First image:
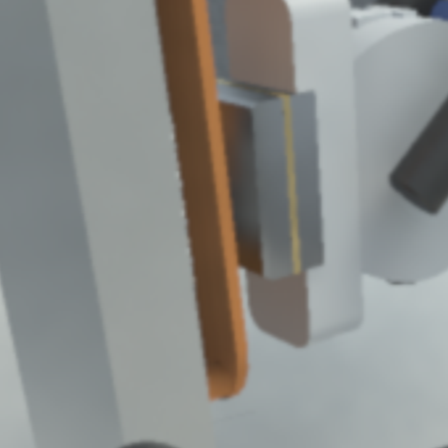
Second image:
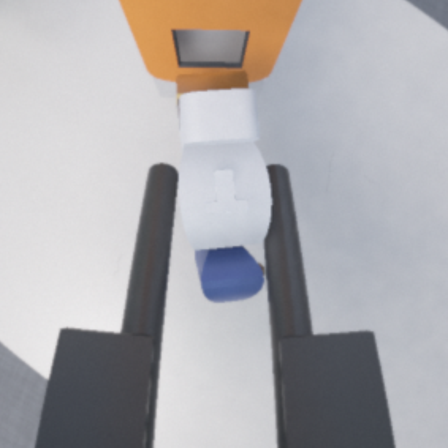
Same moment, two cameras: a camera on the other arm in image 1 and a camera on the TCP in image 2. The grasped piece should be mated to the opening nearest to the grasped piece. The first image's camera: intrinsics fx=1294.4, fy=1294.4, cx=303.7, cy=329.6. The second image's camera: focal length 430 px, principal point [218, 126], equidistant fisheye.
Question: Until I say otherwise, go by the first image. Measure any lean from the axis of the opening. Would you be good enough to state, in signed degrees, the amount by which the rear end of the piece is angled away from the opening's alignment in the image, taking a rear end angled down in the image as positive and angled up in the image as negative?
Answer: +2°
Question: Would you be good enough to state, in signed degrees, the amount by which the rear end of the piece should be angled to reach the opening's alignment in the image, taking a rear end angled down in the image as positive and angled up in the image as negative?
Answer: -2°
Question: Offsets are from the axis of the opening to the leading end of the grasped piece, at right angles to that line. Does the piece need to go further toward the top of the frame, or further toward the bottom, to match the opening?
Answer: Further toward the top
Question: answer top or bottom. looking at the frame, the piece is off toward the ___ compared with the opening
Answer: bottom
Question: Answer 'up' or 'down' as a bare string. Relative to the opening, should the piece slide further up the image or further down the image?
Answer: up
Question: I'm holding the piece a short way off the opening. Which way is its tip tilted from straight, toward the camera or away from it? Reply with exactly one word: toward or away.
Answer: toward
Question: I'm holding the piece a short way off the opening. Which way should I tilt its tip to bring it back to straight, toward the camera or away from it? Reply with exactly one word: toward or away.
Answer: away
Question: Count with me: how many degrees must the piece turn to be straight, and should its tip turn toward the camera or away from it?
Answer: 7 degrees, away from the camera.
